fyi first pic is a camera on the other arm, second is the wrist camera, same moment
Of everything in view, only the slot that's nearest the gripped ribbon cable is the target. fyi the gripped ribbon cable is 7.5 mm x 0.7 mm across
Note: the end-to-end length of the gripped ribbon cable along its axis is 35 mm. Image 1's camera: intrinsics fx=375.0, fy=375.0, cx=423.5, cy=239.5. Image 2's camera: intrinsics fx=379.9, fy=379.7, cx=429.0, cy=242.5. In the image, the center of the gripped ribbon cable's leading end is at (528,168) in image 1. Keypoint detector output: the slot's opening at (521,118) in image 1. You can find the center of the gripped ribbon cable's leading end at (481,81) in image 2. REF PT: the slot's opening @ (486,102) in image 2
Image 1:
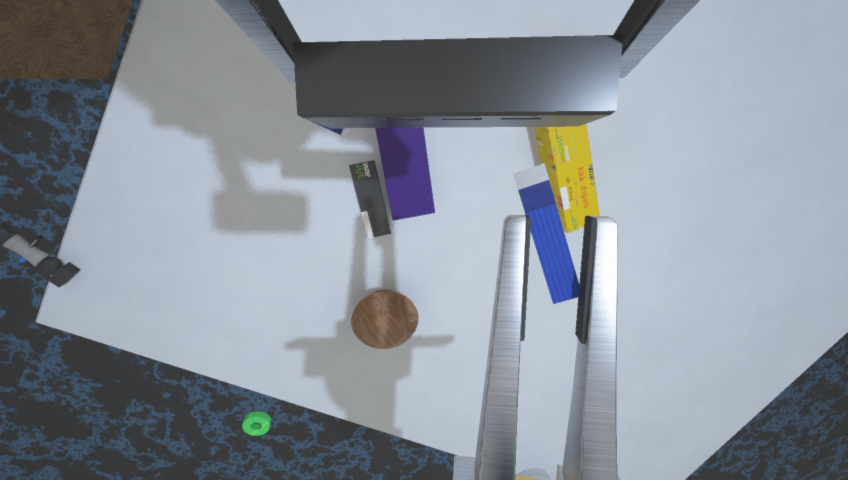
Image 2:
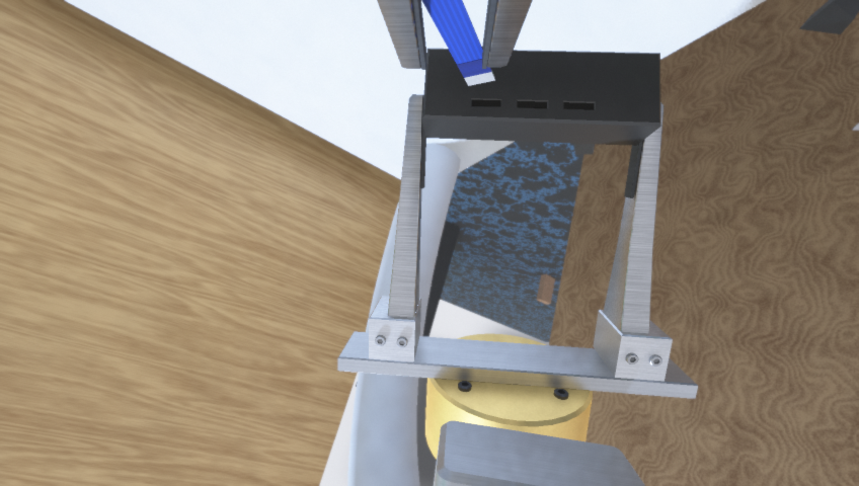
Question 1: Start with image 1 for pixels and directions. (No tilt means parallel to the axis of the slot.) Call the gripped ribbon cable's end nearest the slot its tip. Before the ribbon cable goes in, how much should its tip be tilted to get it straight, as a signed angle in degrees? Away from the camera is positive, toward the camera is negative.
+5°
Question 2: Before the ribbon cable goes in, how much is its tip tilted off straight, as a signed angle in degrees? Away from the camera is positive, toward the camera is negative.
-5°
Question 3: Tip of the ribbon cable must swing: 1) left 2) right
2
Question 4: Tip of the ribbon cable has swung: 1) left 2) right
1
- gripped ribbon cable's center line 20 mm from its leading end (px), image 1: (551,245)
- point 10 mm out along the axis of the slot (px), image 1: (519,162)
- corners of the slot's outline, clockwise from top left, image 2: (471,99), (501,100), (501,106), (471,105)
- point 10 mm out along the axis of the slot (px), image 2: (489,85)
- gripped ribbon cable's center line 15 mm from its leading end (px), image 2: (465,47)
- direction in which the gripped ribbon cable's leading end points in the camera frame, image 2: [0.39, 0.16, 0.91]
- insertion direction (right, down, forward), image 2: [0.06, 0.12, 0.99]
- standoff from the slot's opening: 12 mm
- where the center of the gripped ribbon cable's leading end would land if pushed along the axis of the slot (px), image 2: (478,102)
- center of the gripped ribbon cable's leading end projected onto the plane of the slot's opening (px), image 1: (531,118)
